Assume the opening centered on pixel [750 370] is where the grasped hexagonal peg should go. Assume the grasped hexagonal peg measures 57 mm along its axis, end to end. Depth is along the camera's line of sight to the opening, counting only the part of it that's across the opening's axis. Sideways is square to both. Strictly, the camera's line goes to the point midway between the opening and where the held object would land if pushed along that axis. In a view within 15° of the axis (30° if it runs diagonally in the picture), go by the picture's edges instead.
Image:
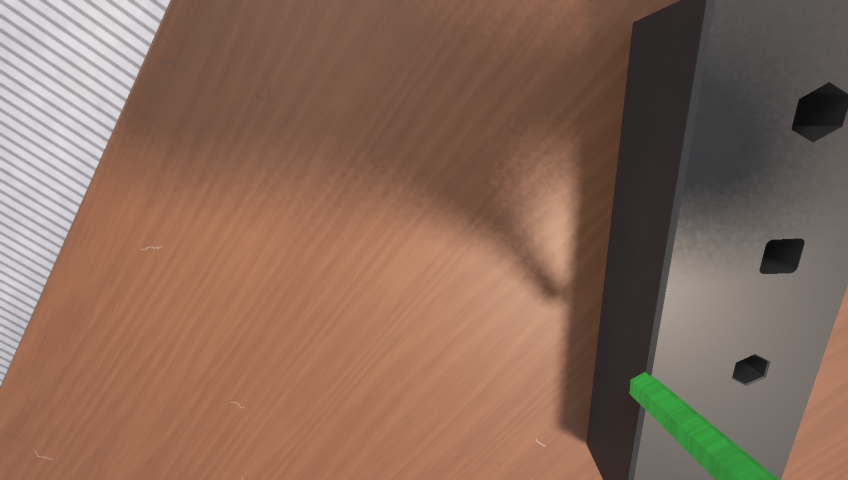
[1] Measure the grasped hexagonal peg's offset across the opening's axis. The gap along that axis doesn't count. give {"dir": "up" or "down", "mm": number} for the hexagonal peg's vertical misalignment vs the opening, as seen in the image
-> {"dir": "down", "mm": 22}
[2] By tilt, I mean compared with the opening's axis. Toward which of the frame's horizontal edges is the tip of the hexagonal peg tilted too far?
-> Toward the bottom edge
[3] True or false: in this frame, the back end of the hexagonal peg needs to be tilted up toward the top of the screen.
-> False
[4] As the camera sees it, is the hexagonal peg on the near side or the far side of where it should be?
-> the near side
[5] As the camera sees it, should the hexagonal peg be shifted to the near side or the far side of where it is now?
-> the far side
